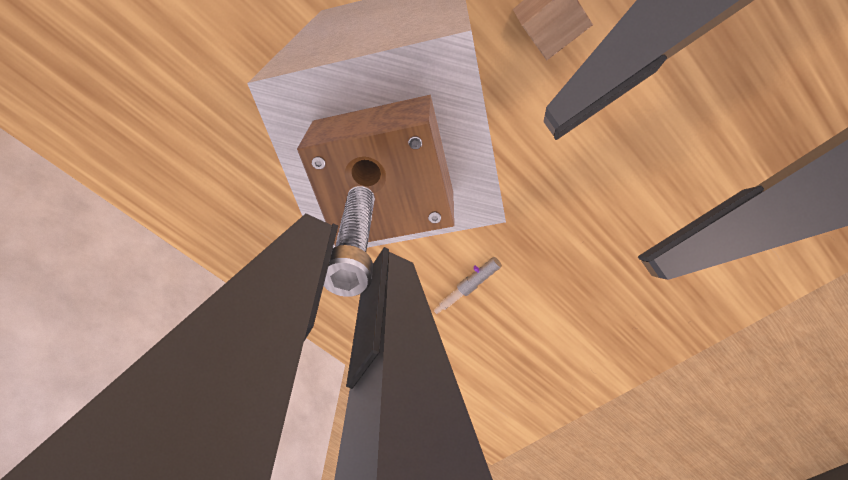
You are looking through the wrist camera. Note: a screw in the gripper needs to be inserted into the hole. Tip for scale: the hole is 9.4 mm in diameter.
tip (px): (361, 196)
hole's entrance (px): (365, 175)
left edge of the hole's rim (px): (350, 171)
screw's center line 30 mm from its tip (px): (347, 265)
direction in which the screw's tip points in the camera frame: [0.01, -0.62, 0.78]
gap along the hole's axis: 17.9 mm
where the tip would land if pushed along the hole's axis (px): (368, 169)
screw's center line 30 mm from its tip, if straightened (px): (345, 256)
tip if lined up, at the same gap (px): (357, 203)
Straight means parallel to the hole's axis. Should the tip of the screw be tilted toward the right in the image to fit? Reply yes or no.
yes
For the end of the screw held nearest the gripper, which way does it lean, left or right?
right
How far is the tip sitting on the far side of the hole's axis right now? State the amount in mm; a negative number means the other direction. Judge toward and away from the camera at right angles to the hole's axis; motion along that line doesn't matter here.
-2.4
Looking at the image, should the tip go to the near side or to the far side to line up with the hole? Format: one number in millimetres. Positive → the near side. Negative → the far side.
-2.4
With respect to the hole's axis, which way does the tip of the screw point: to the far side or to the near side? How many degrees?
near side, 5 degrees
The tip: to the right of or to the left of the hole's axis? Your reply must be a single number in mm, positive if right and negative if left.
0.4
